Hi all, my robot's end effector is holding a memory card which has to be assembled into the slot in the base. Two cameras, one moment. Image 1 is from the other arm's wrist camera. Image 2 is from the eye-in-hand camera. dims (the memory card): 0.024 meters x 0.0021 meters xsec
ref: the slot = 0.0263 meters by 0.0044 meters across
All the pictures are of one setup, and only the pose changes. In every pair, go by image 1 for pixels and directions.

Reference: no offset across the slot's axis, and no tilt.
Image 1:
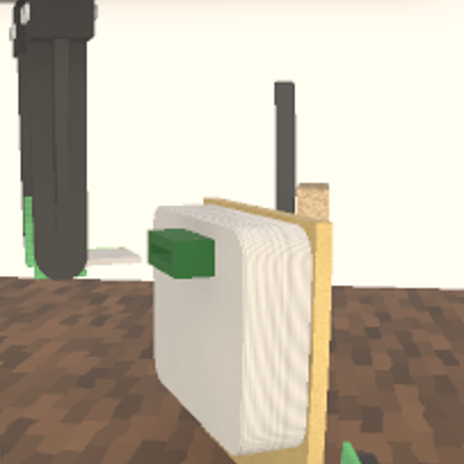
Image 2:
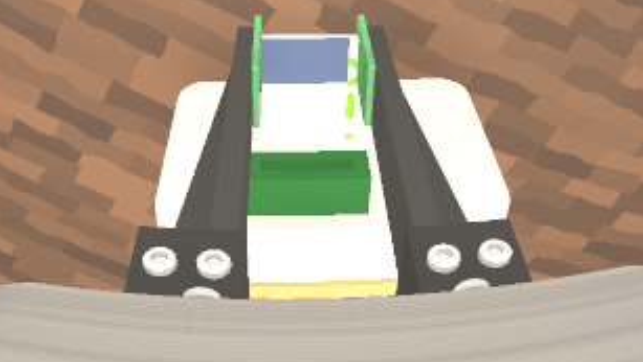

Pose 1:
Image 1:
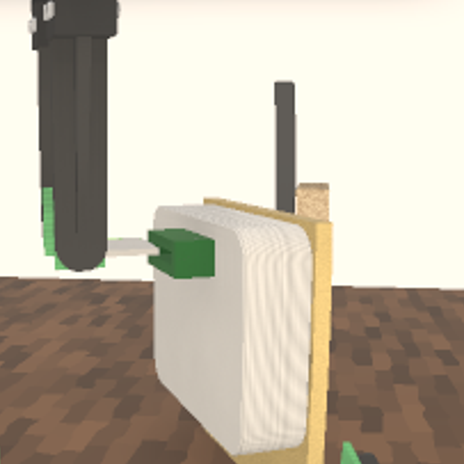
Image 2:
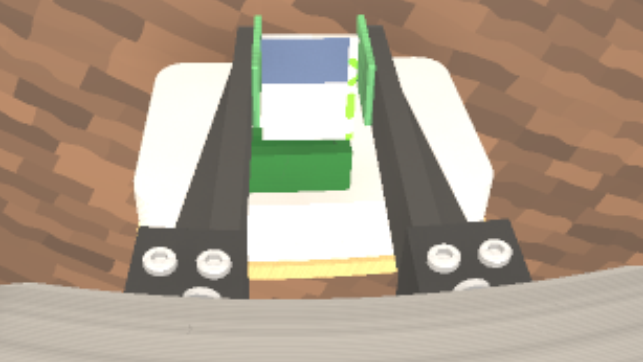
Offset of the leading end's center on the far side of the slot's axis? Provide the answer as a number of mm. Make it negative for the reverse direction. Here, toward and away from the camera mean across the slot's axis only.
5.1
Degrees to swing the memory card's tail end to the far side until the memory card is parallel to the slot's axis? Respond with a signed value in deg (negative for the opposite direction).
0
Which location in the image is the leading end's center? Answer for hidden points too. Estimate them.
[149, 245]
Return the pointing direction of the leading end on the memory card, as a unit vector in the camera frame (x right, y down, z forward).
[0.97, -0.06, 0.24]
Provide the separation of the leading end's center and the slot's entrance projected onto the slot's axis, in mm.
2.5 mm

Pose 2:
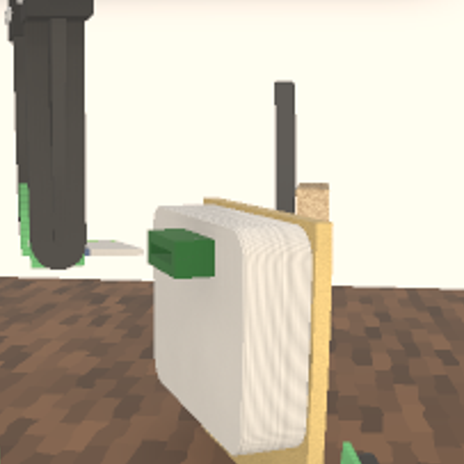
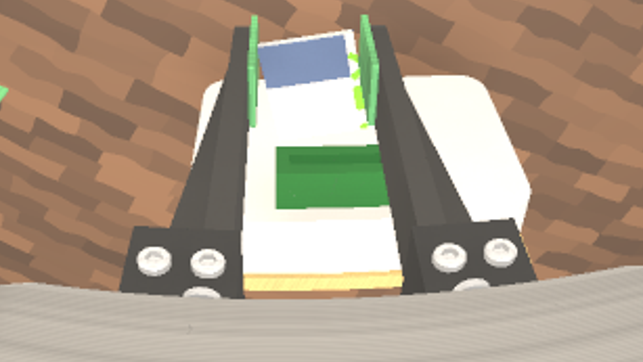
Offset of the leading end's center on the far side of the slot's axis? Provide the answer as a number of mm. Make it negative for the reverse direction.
-4.6
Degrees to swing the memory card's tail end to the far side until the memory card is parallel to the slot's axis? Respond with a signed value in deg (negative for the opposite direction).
11
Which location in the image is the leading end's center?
[129, 247]
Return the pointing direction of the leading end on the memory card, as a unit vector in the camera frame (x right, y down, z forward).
[0.91, -0.02, 0.42]
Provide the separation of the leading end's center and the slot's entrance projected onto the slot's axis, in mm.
12.3 mm

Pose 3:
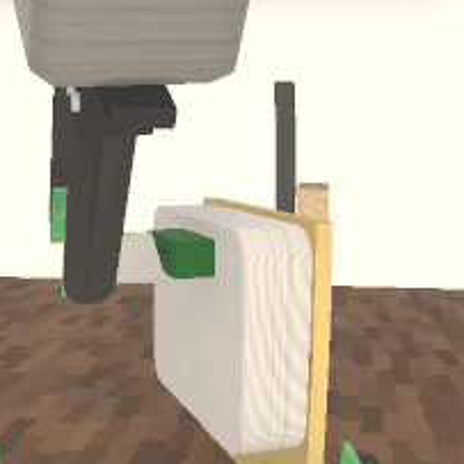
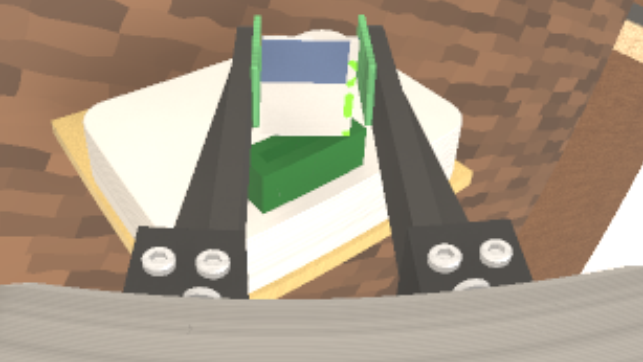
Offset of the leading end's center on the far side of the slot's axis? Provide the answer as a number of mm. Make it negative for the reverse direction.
1.9
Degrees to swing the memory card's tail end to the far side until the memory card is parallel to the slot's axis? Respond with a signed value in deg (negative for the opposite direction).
1
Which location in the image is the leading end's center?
[158, 257]
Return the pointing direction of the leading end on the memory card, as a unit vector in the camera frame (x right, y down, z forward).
[0.96, -0.01, 0.27]
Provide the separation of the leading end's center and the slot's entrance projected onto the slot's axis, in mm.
0.4 mm

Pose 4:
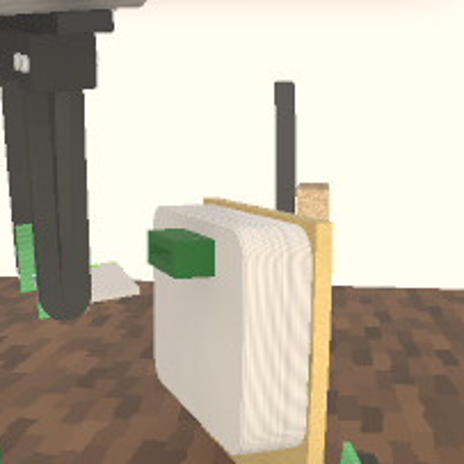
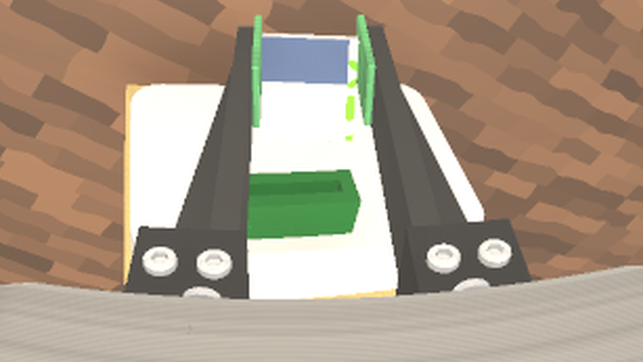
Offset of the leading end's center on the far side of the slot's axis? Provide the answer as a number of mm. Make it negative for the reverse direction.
5.2
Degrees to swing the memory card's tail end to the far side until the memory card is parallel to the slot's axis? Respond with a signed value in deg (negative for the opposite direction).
5
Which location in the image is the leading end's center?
[127, 276]
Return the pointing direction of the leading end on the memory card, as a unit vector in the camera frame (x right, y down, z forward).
[0.93, -0.16, 0.33]
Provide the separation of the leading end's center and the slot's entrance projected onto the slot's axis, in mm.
11.0 mm
